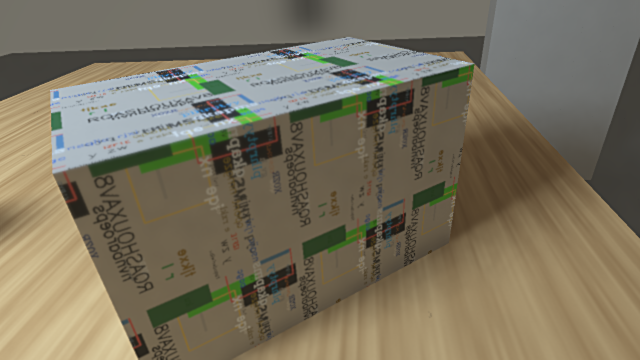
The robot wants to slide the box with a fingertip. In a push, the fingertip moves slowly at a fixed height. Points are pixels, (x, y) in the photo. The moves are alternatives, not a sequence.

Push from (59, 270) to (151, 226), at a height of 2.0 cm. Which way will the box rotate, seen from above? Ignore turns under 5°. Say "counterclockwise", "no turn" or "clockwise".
clockwise

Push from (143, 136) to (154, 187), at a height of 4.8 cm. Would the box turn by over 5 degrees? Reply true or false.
true

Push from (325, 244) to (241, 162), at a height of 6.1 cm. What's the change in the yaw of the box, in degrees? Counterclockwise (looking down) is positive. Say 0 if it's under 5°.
-14

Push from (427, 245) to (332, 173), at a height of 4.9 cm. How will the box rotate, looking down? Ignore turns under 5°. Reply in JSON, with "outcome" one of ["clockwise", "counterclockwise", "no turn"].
{"outcome": "counterclockwise"}

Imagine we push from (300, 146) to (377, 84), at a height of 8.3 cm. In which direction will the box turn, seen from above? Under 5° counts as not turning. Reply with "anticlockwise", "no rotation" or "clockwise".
anticlockwise
